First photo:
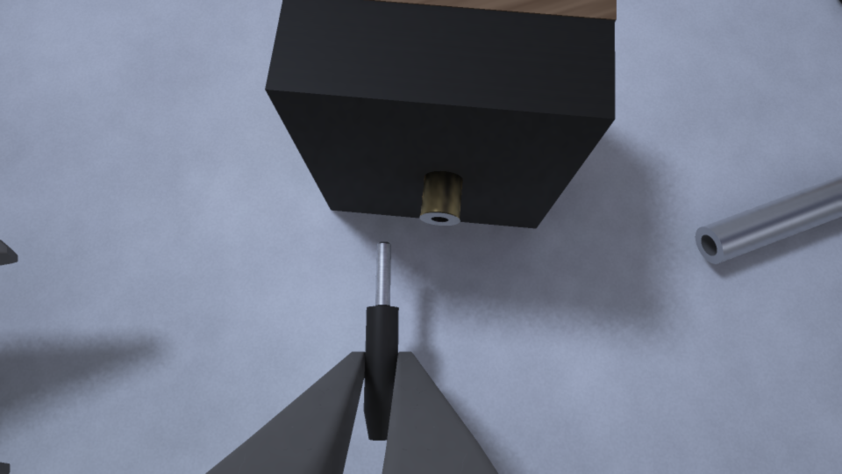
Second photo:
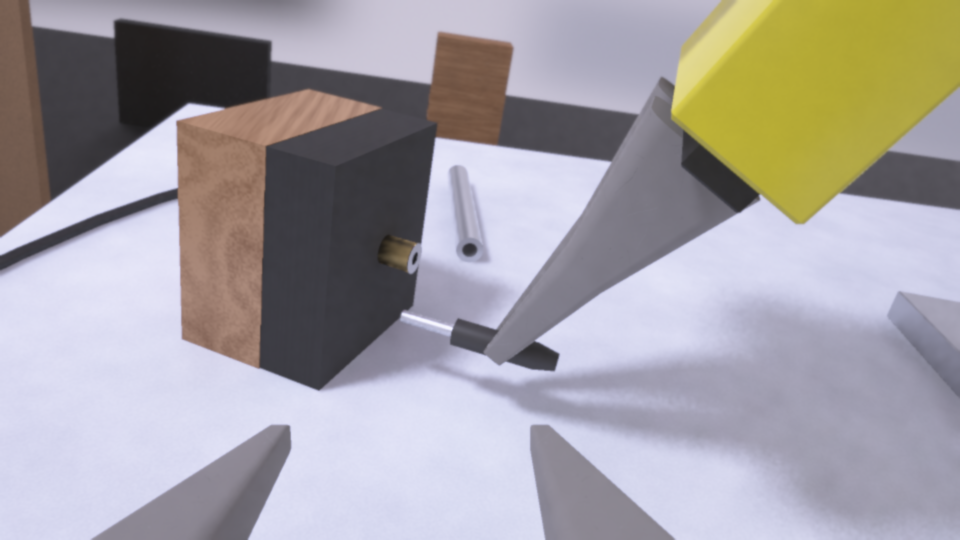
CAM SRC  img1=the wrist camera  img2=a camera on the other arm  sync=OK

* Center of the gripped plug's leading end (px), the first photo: x=384, y=242
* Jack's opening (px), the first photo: x=439, y=219
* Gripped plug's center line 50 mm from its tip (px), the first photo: x=380, y=434
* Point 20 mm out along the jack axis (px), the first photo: x=432, y=297
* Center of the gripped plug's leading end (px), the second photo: x=401, y=315
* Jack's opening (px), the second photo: x=414, y=258
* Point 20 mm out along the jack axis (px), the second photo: x=470, y=276
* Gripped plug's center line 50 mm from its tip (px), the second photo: x=553, y=361
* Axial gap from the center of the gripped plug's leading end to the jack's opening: 4.1 mm
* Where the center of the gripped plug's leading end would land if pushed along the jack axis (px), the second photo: x=389, y=311
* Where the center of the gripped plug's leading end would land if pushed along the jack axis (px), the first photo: x=385, y=228

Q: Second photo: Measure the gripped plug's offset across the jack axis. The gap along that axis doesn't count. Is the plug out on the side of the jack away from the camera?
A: No

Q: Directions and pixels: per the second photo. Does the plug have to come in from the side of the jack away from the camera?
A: No

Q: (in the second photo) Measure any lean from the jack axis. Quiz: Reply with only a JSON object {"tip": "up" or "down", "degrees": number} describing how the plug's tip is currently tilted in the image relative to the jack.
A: {"tip": "down", "degrees": 2}

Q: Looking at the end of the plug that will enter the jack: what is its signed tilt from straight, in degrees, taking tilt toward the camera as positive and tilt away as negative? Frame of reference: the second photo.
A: 5°

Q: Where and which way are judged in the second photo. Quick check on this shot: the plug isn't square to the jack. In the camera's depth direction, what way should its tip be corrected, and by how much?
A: Away from the camera, 5°

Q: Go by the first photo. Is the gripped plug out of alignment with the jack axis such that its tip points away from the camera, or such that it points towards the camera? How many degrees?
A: Towards, 1°
